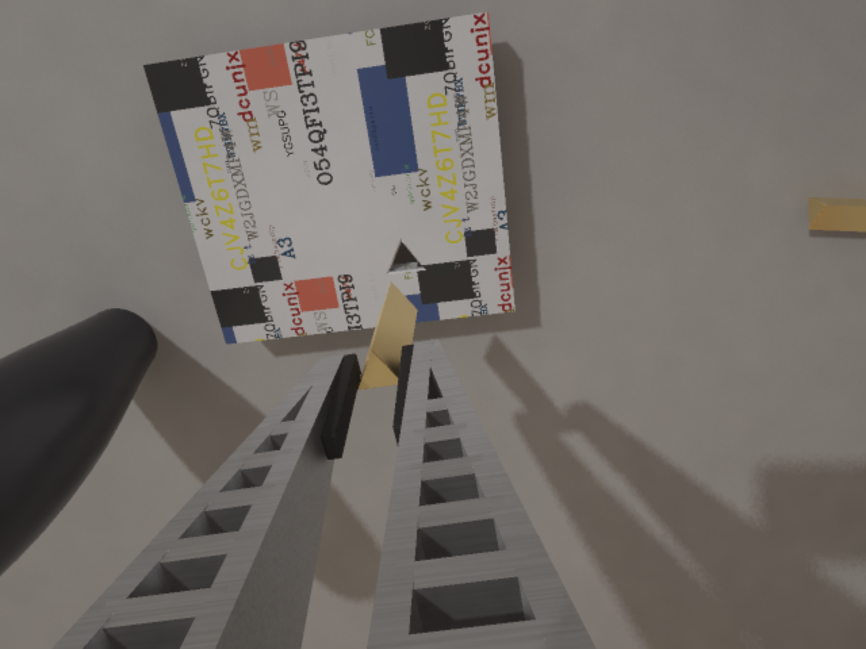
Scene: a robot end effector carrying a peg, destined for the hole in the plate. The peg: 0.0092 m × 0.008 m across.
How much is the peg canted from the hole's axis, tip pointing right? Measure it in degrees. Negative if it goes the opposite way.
1
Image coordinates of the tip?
(395,302)
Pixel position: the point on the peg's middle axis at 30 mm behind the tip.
(380,362)
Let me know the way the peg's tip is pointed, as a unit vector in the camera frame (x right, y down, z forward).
[0.05, -0.42, 0.91]
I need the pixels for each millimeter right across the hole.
3.7
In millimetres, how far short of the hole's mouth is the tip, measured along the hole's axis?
27 mm
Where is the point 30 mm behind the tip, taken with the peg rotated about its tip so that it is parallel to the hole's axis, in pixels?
(383,362)
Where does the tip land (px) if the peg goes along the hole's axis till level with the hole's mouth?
(403,263)
